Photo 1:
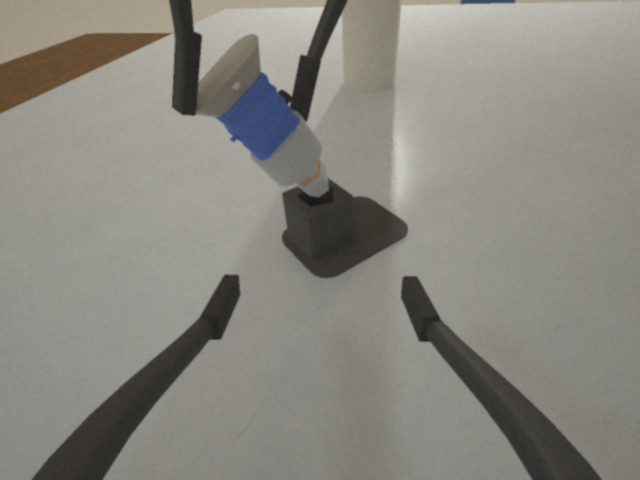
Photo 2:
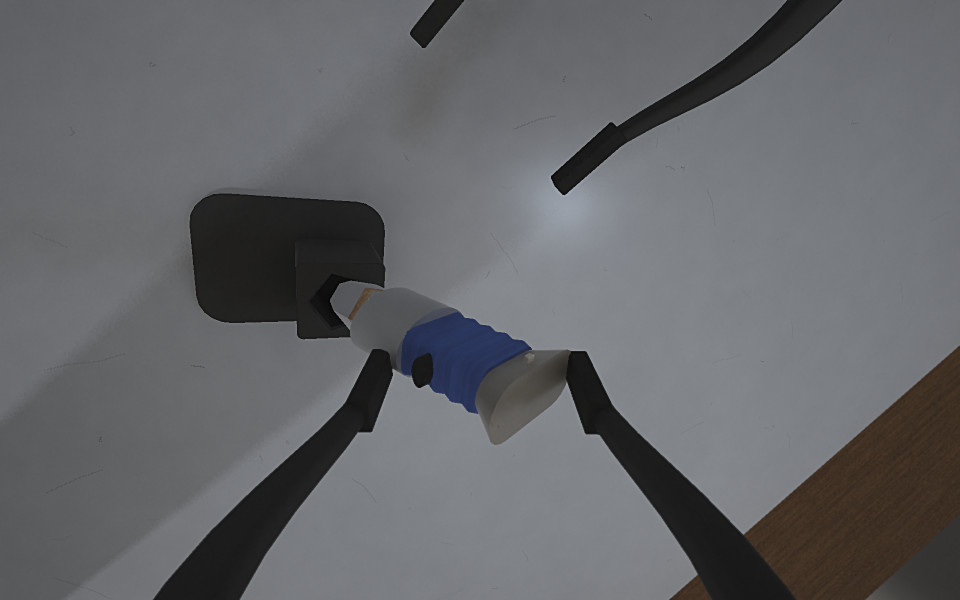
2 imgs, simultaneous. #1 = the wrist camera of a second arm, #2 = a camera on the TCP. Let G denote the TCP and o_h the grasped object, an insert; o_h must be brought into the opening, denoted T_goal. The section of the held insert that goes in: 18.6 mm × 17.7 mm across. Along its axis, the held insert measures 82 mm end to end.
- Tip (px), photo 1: (320, 188)
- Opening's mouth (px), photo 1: (317, 194)
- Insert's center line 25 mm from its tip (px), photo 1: (297, 161)
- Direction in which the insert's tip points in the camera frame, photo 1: [0.47, 0.44, 0.77]
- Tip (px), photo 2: (343, 296)
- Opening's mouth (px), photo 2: (341, 301)
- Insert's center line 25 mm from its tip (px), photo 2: (390, 320)
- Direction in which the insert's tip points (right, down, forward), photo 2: [-0.78, -0.31, 0.55]
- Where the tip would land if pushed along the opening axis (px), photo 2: (341, 290)
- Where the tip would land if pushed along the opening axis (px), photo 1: (321, 198)
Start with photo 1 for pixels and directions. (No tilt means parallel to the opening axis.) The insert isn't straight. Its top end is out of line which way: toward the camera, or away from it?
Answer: toward
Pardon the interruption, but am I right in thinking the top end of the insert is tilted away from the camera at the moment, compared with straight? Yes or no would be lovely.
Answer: No
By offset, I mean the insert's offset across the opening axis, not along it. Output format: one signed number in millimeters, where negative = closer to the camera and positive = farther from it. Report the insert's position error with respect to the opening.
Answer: -3.8
